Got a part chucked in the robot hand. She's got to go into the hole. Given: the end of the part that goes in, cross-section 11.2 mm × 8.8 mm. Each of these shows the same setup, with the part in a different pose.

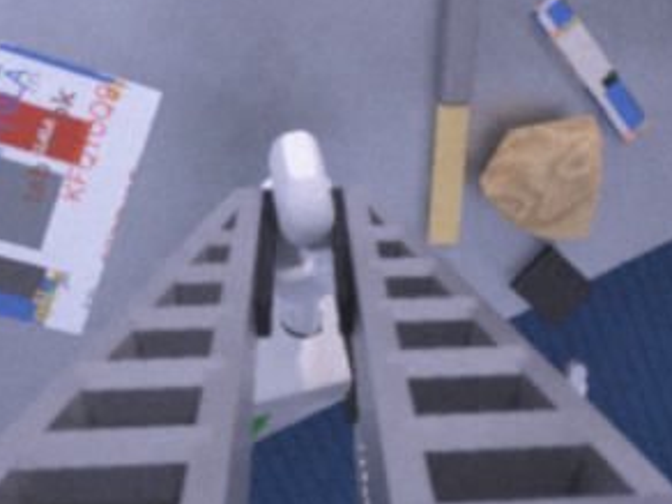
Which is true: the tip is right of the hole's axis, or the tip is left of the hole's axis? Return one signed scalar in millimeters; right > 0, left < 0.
0.0

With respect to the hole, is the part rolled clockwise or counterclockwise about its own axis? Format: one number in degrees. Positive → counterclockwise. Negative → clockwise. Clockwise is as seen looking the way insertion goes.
0

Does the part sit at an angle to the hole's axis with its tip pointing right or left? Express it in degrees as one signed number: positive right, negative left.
0

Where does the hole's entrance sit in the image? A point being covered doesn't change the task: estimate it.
[304, 312]

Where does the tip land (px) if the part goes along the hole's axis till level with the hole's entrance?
[304, 312]

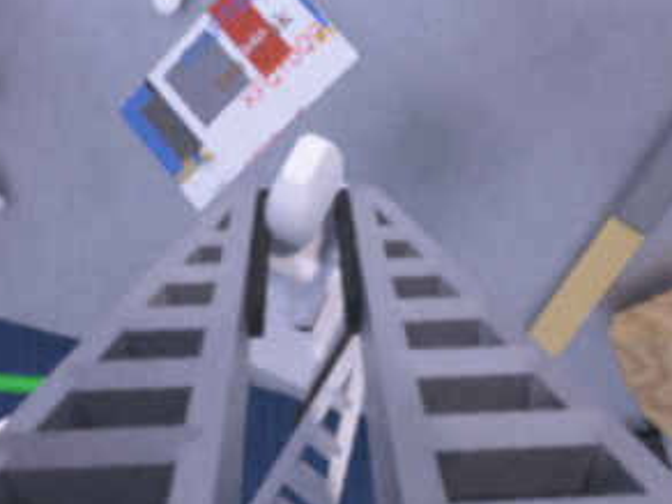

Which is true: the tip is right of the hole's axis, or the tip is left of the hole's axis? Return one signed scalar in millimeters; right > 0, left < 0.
0.1

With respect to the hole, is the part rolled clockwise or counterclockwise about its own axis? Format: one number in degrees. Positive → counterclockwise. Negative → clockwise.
0

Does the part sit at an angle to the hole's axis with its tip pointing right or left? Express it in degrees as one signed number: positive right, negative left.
0

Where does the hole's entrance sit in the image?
[307, 306]

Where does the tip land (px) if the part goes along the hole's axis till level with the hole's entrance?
[307, 306]
